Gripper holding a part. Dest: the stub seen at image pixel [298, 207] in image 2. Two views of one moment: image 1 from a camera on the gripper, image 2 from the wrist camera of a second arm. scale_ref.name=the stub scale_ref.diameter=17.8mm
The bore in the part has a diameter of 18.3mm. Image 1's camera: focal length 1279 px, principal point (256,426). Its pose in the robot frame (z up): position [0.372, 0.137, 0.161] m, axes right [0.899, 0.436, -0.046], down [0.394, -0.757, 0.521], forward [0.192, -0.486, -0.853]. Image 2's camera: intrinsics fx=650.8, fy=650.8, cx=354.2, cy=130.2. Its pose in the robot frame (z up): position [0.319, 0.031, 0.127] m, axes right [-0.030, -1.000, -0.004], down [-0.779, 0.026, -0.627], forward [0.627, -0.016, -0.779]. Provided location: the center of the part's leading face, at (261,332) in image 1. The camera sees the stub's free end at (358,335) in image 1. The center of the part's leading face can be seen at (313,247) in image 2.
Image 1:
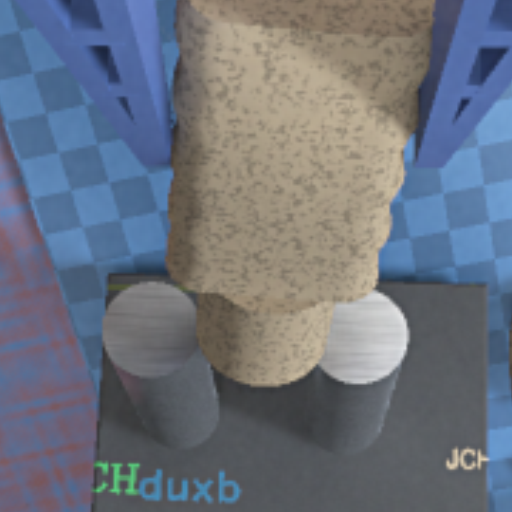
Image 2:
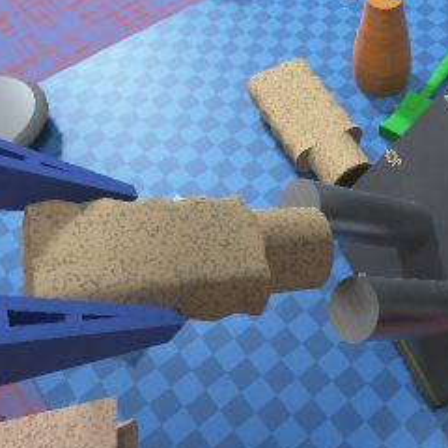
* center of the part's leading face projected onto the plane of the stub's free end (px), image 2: (324,248)
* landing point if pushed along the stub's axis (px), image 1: (262,340)
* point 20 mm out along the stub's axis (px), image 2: (249,199)
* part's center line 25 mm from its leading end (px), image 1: (275,239)
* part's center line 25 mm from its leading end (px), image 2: (231,253)

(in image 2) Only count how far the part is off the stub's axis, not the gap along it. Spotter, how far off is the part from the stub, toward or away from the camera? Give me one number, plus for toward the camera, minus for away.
+13.1 mm

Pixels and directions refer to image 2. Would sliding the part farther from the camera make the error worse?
No
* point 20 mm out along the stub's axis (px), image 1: (364,300)
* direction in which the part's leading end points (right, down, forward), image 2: [0.84, 0.03, 0.54]

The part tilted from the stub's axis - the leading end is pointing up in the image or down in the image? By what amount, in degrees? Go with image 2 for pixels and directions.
10° up

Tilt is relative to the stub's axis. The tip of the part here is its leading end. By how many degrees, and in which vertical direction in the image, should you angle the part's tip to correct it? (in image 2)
10° down

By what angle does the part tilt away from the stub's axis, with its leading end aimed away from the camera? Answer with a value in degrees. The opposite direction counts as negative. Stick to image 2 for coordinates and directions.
-18

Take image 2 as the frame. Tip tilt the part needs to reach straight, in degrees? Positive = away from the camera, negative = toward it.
+18°
